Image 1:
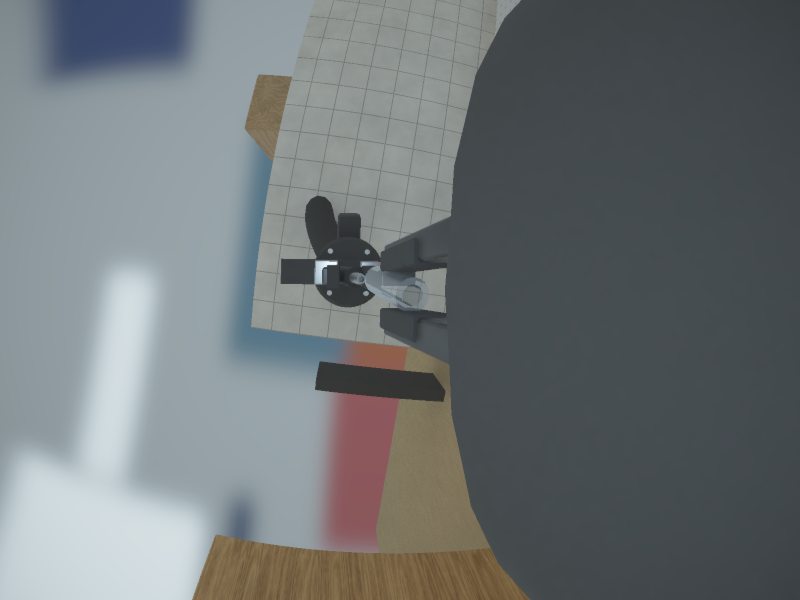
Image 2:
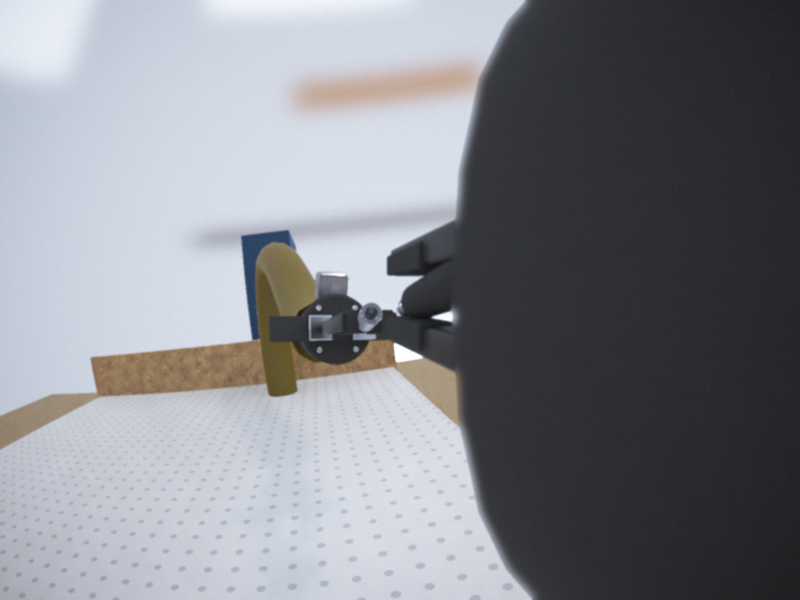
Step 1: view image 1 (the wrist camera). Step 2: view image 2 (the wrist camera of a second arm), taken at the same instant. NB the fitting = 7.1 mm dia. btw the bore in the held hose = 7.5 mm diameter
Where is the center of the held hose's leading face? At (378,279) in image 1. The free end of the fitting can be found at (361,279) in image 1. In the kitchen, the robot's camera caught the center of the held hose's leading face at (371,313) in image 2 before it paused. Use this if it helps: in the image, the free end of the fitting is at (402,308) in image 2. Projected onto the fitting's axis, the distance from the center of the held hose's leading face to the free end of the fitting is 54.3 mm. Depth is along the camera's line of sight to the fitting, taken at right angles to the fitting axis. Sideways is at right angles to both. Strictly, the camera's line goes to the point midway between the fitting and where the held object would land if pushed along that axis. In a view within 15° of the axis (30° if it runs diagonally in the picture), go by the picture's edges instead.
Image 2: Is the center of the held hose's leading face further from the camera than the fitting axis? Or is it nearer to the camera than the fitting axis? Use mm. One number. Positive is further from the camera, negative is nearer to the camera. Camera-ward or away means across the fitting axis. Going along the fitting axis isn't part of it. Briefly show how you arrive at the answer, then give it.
Image 2: leading end at (371,313), fitting at (402,308)
Image 1: leading end at (378,279), fitting at (361,279)
Let g be the gap along the axis, d the offset away from image 2's camera, and s the offset downward in image 2
s ≈ -4.9 mm
In image 2 it looks 16.6 mm out along the axis: 0.3 g - 0.95 d - 0.05 s = 16.6
In image 1 it looks -1.3 mm across the axis (down is positive): 0.97 d + 0.26 s = -1.3
Solving: g = 54.4 mm, d = 0.0 mm
Answer: 0.0

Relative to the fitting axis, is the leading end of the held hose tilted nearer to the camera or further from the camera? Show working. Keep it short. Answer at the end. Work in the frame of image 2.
Leading end at (371,313)
30 mm back along its center line: (366,320)
If it were straight, that would be at (362,318)
The difference has a component of 2.8 px further from the camera
At about 1.56 px/mm, that's 2.8 / 1.56 = 1.8 mm
Its back end leans asin(1.8 / 30) = 3° that way, so its leading end points nearer to the camera
Answer: Nearer

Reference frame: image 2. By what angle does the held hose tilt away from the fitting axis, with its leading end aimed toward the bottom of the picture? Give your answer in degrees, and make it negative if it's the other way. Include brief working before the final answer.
Leading end at (371,313)
30 mm back along its center line: (366,320)
If it were straight, that would be at (362,318)
The difference has a component of 3.4 px toward the bottom of the picture
At about 1.59 px/mm, that's 3.4 / 1.59 = 2.1 mm
Its back end leans asin(2.1 / 30) = 4° that way, so its leading end points toward the top of the picture
Answer: -4

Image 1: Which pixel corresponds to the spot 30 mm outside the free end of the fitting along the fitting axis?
(373,281)

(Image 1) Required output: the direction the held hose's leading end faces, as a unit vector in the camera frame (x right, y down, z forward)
[-0.33, -0.17, 0.93]

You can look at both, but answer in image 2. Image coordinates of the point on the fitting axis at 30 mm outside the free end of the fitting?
(385,316)

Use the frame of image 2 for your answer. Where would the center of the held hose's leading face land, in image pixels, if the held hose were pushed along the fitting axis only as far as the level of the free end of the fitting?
(396,298)

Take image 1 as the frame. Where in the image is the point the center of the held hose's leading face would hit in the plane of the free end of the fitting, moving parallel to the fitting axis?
(354,275)
